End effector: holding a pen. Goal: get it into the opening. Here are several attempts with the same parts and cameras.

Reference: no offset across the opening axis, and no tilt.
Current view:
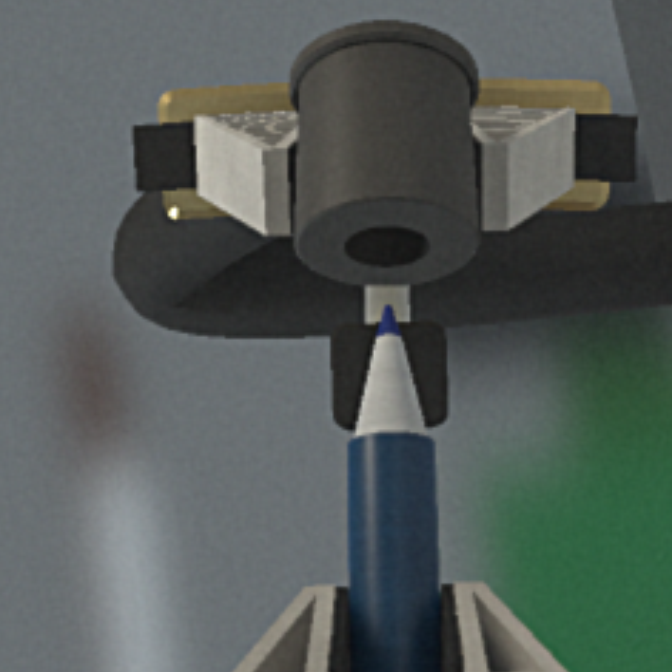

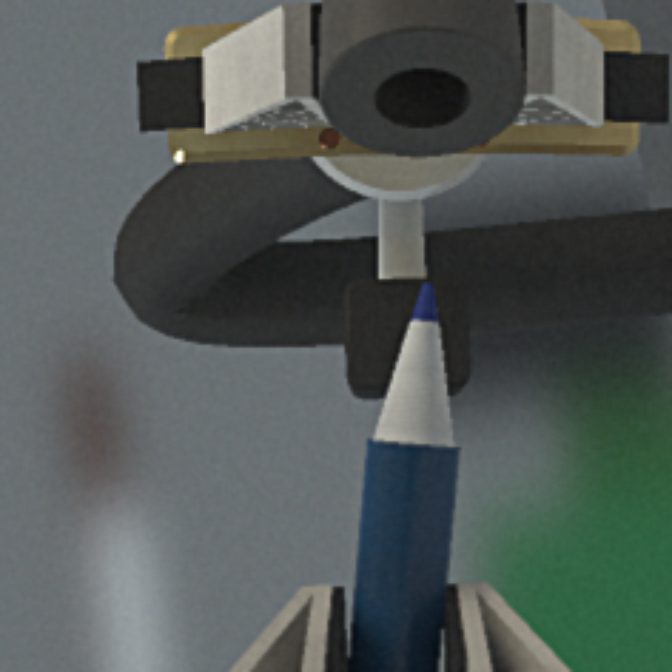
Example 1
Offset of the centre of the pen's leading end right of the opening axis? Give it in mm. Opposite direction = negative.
0
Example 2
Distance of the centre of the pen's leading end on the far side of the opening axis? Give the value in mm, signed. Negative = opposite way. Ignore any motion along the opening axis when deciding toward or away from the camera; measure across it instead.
+9
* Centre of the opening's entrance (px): (422, 99)

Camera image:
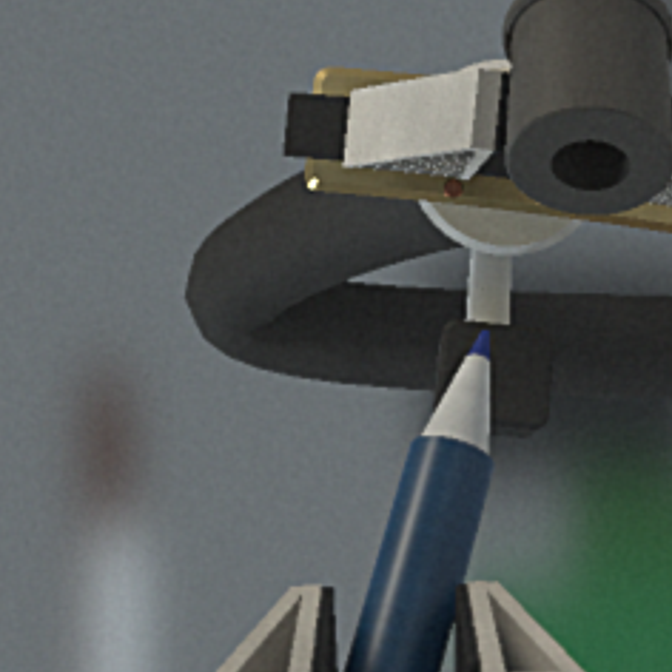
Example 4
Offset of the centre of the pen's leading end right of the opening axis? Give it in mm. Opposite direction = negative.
-14
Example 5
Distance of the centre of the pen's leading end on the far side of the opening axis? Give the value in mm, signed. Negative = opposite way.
+4
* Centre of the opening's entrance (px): (590, 166)

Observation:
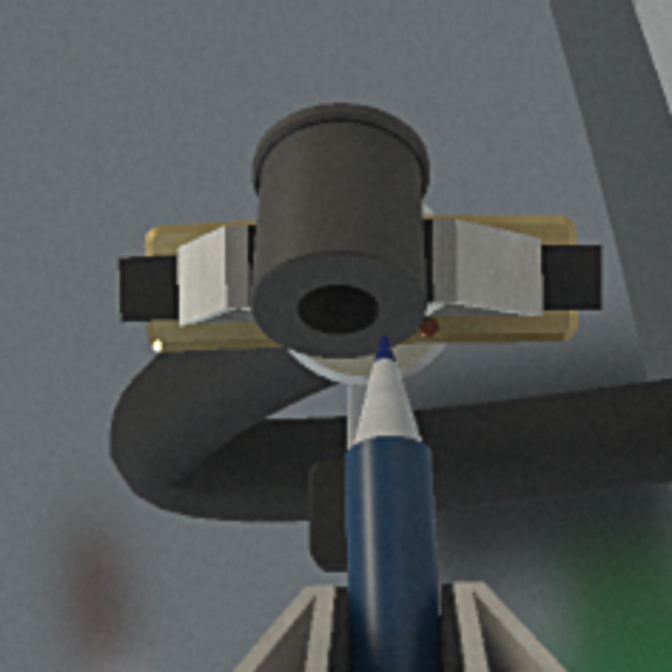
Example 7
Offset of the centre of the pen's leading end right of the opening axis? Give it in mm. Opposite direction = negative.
+6
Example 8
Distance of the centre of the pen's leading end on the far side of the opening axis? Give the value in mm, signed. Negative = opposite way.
+1
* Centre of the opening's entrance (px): (338, 310)

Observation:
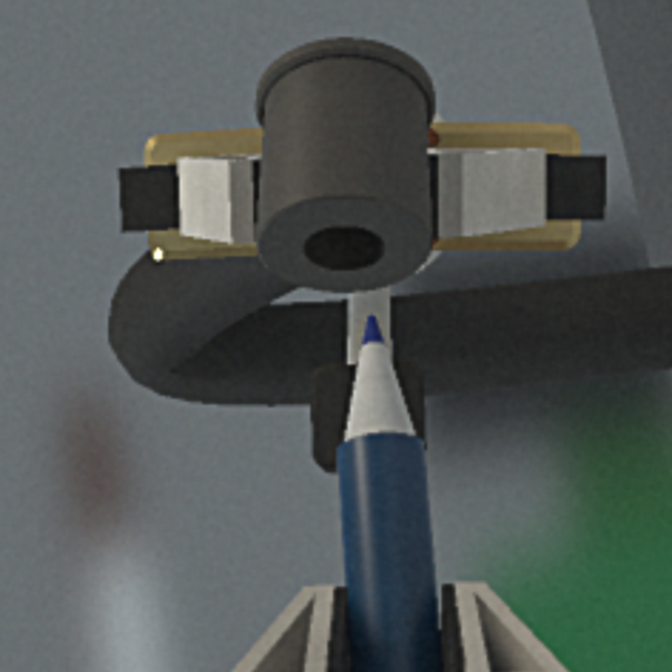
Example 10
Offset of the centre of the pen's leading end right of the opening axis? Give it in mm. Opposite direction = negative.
+4
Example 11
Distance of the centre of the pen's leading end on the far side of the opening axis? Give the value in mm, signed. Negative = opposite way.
-1
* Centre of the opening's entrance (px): (344, 249)

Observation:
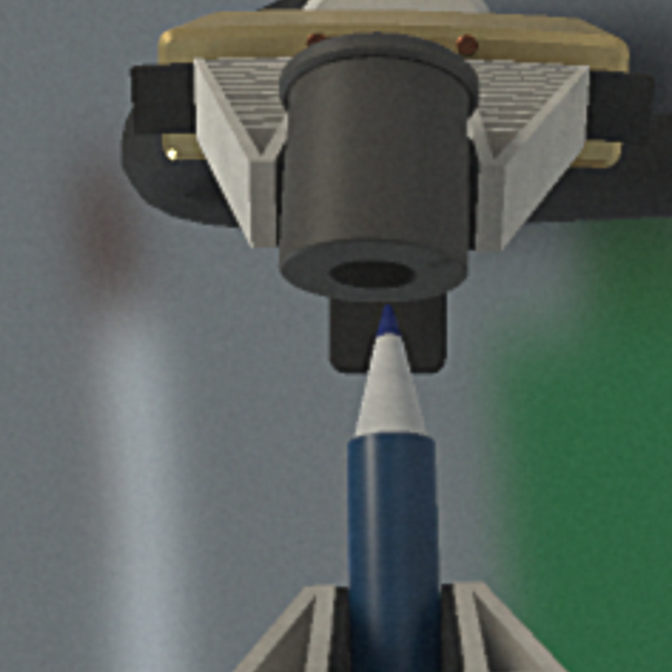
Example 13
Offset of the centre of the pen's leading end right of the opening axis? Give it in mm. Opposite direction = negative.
+2
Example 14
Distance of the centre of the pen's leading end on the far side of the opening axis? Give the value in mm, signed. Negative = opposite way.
+1
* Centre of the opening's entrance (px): (373, 275)

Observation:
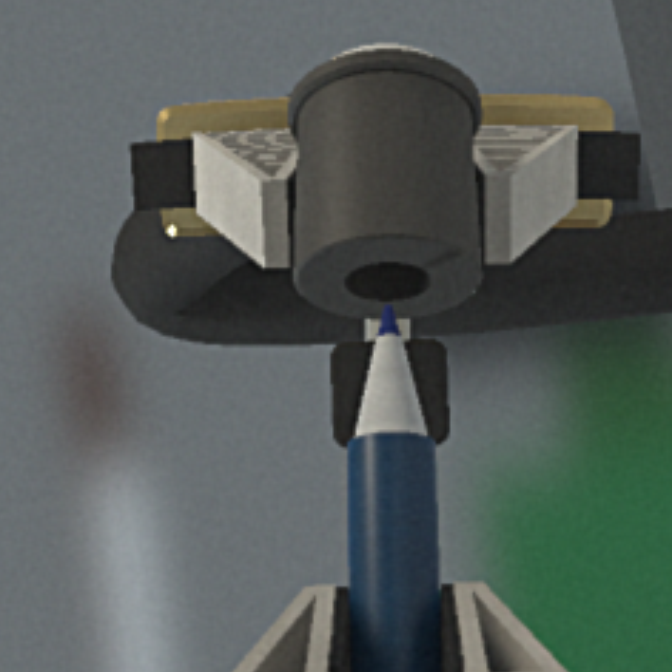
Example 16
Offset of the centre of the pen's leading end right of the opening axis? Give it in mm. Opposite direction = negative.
0
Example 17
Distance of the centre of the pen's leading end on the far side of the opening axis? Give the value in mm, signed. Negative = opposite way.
0
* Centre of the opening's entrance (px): (388, 282)

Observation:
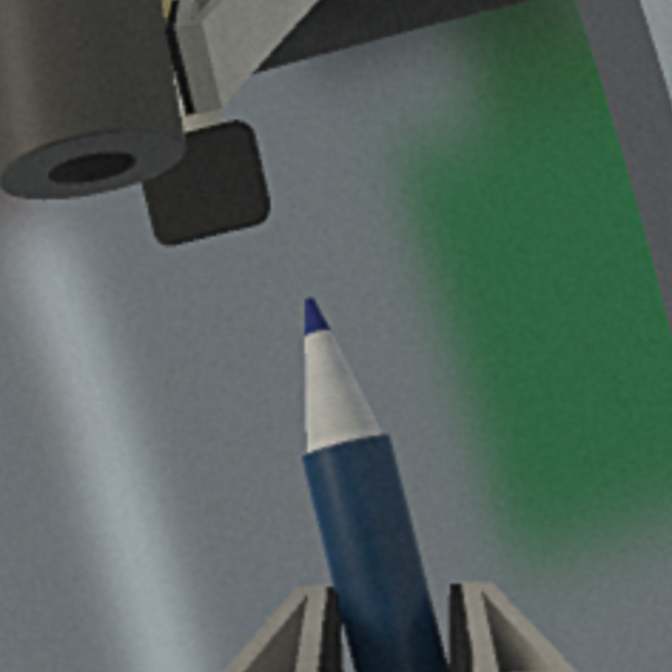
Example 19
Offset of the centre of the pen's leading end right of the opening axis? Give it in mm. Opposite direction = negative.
+23
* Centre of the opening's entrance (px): (92, 168)
